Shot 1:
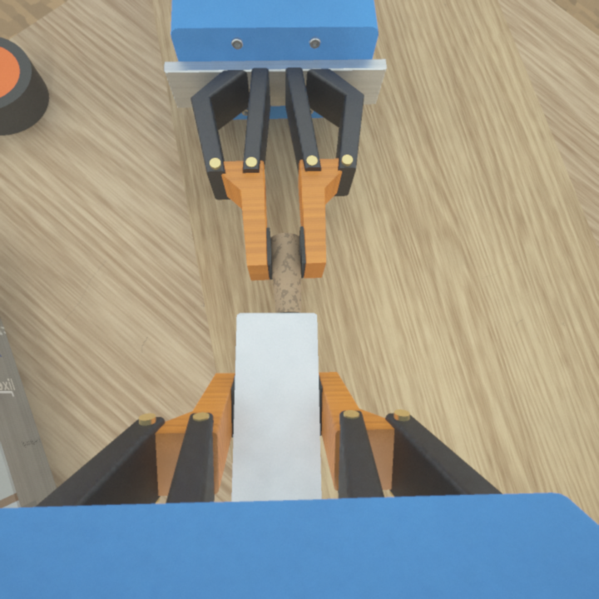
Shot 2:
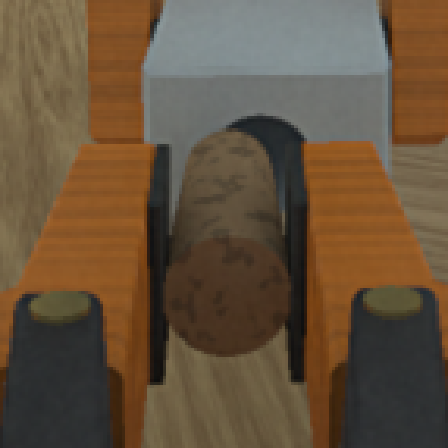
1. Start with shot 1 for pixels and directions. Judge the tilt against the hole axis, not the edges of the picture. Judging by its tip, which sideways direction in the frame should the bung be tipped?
Left
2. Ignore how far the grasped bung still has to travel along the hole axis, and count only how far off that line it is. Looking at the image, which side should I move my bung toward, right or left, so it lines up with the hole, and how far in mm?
Left, 3.9 mm
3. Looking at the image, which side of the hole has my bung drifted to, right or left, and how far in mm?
Right, 3.9 mm
